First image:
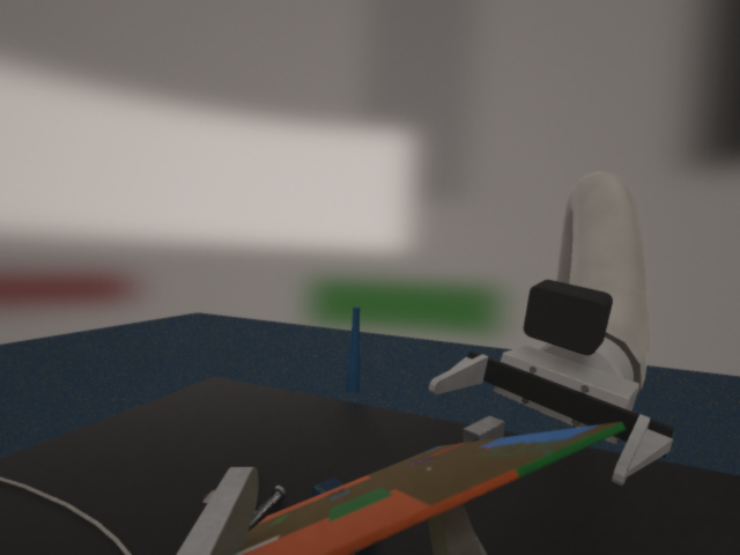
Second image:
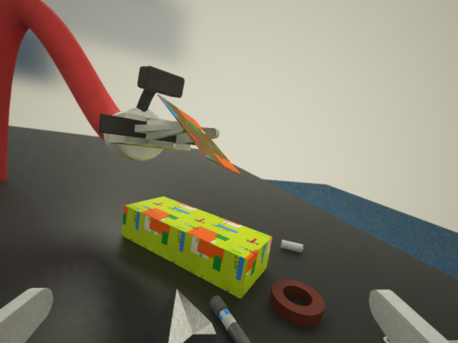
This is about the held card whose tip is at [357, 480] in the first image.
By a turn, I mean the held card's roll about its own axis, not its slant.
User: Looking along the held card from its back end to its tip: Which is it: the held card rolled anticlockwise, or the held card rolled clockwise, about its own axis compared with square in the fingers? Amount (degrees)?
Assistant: 20° anticlockwise
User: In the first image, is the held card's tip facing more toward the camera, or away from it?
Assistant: away
